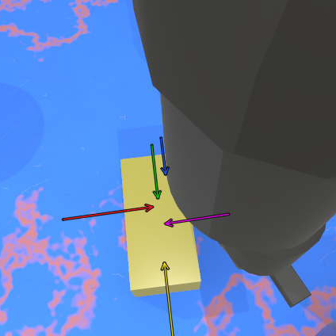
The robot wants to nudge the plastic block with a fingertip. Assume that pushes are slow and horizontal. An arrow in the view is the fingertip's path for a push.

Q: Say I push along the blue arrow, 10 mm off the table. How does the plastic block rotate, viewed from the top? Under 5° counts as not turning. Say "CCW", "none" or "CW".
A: none
